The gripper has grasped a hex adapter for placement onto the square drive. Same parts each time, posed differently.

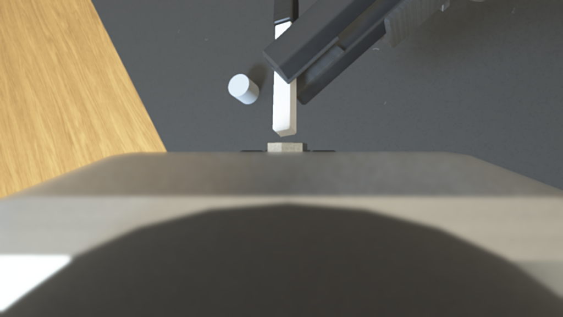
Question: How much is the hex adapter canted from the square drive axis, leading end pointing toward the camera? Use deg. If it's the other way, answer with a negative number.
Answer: 22
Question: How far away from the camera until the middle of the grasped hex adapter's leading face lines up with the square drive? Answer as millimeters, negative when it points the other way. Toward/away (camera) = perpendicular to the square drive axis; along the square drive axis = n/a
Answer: 1

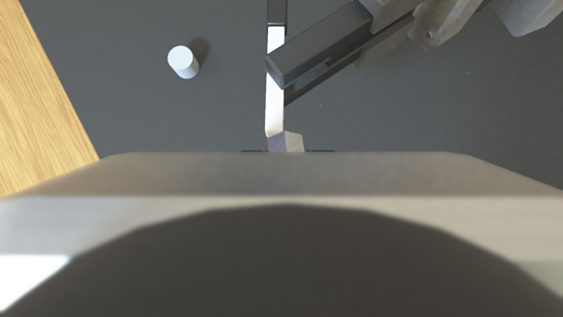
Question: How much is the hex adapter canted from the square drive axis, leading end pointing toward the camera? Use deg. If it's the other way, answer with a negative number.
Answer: -14
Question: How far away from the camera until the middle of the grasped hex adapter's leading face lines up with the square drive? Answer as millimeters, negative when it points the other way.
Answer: 8

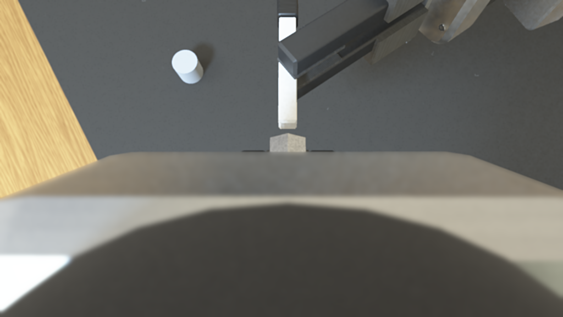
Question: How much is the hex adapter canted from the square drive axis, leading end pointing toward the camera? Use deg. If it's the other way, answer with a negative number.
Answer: 0
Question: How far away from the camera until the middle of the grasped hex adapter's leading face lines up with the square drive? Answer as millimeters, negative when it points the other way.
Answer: 0

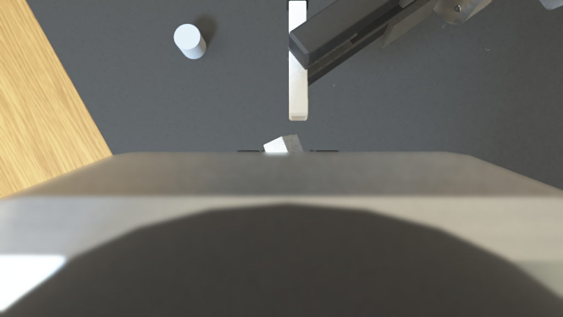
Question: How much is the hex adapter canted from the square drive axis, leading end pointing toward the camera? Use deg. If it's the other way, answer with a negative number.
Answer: 1
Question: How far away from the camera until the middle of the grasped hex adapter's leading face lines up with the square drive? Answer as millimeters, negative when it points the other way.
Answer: 1

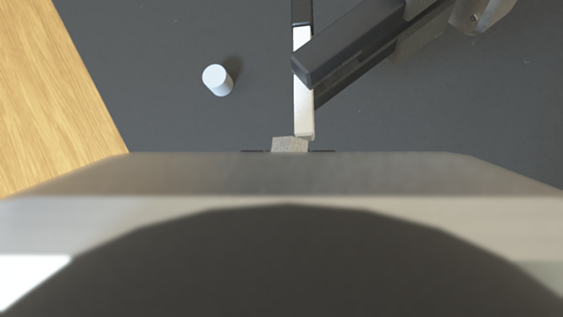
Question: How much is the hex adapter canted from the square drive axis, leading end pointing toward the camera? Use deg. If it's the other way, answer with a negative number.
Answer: 7
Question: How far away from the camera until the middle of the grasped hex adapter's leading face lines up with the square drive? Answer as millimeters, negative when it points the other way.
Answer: 1

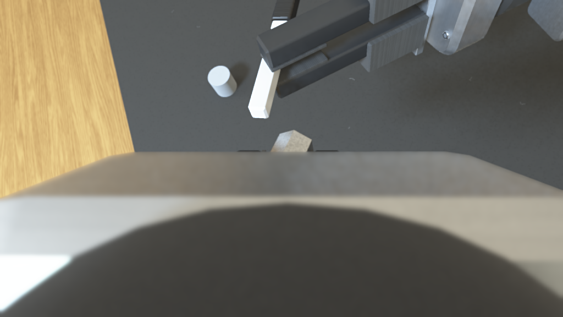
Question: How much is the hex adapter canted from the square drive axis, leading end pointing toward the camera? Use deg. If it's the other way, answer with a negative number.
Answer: -6

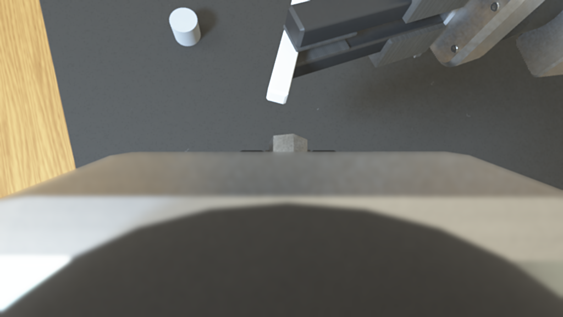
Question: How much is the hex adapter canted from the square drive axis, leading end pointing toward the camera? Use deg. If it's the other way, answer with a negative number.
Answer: 1
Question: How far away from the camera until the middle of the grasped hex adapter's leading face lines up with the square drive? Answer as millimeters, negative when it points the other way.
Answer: -18

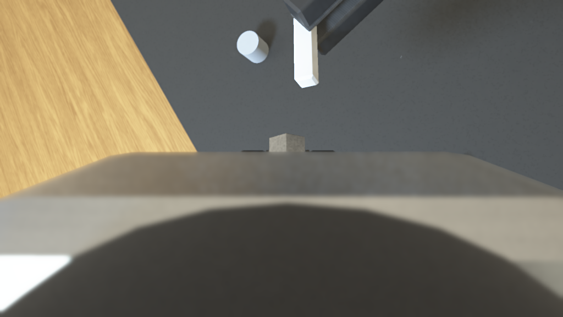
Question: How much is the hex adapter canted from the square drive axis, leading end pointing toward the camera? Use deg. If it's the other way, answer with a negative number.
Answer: -4
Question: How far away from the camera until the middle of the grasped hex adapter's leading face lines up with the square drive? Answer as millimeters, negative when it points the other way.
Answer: -13
